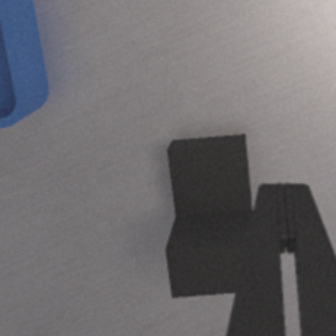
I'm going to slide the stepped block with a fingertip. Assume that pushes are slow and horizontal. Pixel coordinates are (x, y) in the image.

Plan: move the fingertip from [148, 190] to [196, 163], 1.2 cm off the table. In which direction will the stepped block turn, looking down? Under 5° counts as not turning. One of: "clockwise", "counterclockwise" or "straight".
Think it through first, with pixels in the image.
In the image, it goes mostly right.
The center of mass is at [213, 220]. Projected to the push's height, it's at [214, 213].
The push's line passes above the center of mass.
Pushing right, above the center of mass, turns it clockwise.
Answer: clockwise
